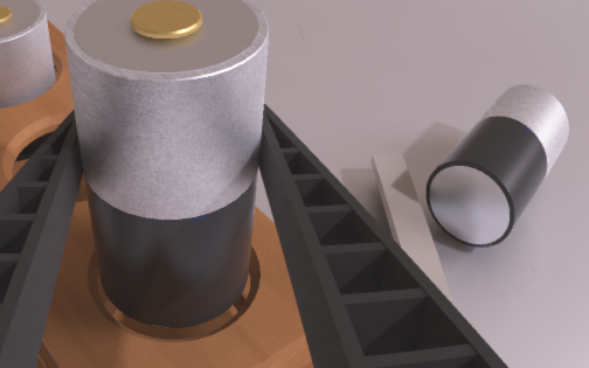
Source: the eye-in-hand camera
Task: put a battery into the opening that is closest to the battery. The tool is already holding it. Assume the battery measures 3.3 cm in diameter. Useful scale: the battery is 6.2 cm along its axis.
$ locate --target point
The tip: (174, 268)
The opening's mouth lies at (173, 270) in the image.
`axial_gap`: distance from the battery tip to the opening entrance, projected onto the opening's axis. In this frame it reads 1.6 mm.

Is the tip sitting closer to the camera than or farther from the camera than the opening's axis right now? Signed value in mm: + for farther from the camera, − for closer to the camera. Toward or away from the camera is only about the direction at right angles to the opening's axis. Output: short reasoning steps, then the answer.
Tip at (174, 268), opening at (173, 270)
Gap along the axis ≈ 1.6 mm
Pushed straight in, it lands at (174, 272)
Its miss has a component of 2.4 px closer to the camera
Scale that way ≈ 3.44 px/mm
Offset = 2.4 / 3.44 = 0.7 mm
Answer: -0.7

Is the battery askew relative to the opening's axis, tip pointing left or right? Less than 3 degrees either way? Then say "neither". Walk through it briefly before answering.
Tip at (174, 268)
50 mm back along its center line: (168, 79)
If it were straight, that would be at (167, 79)
The difference has a component of 0.6 px right
At about 5.87 px/mm, that's 0.6 / 5.87 = 0.1 mm
Its tail end leans asin(0.1 / 50) = 0° that way
Answer: neither
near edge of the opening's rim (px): (175, 334)
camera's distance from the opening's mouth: 14.5 cm
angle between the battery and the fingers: 74 degrees
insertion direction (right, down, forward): [0.03, 0.80, 0.60]
